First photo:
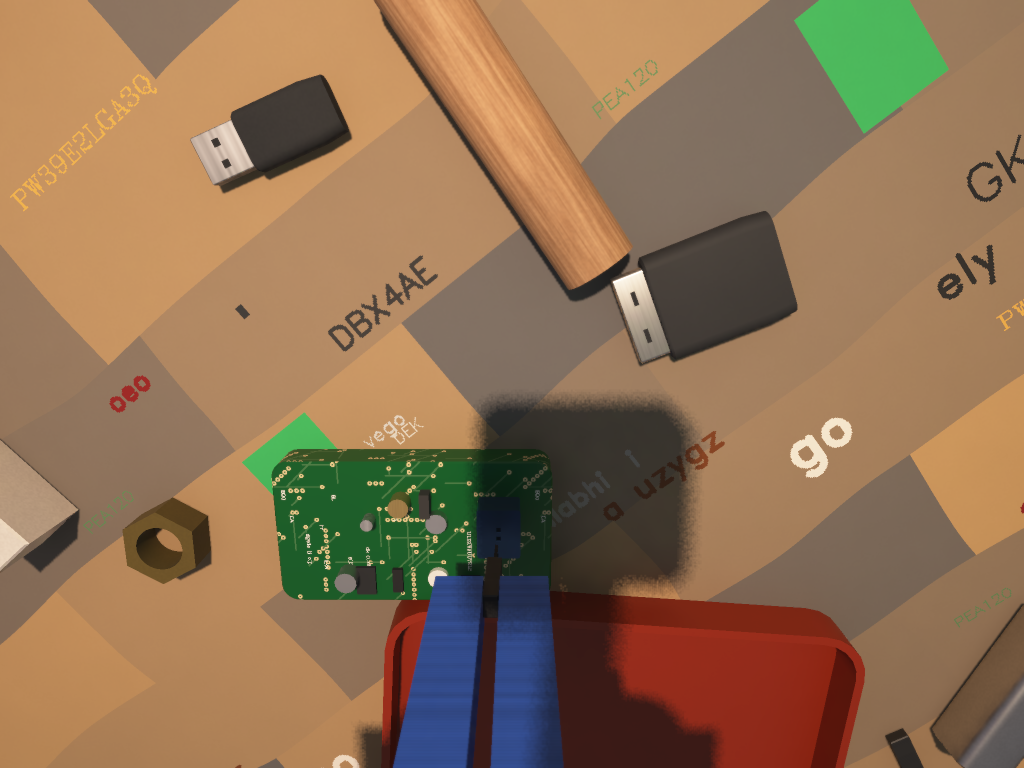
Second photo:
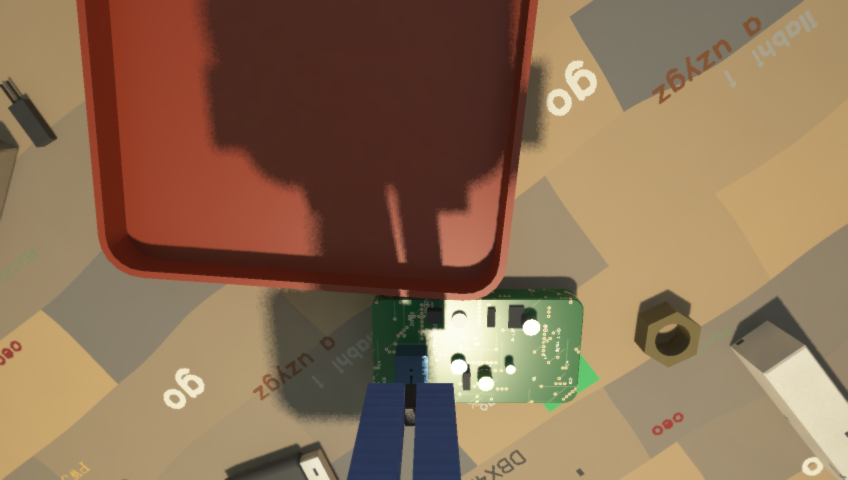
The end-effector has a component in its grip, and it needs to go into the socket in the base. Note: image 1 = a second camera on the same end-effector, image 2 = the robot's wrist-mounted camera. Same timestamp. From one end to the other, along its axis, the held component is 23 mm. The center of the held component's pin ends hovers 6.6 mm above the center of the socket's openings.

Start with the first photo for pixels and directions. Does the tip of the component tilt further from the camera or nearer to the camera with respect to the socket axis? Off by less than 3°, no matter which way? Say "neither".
Nearer
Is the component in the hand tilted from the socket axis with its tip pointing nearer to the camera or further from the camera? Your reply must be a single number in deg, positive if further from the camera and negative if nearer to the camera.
-4
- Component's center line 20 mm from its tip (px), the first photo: [491, 599]
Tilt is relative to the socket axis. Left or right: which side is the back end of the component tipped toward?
Left
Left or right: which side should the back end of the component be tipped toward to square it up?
Right
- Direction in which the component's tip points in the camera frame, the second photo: [-0.03, -0.19, 0.98]
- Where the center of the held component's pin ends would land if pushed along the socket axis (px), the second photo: [411, 371]
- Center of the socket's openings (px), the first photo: [498, 534]
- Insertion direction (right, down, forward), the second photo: [0.00, -0.25, 0.97]
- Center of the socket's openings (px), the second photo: [411, 374]
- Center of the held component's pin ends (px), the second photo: [411, 381]
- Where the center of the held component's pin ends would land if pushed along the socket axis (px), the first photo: [497, 537]
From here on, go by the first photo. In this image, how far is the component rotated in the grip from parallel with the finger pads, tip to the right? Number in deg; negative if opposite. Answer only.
2
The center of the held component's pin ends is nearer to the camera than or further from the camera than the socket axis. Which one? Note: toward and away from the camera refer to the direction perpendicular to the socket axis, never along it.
Further
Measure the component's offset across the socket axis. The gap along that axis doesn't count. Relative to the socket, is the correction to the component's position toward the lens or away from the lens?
Toward the lens
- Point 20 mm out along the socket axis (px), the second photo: [408, 406]
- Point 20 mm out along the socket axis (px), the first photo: [496, 574]
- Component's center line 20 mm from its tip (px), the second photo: [410, 412]
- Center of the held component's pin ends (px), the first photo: [496, 550]
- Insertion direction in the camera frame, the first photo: [0.00, -0.25, 0.97]
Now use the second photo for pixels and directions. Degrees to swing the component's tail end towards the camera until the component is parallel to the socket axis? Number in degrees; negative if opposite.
-4
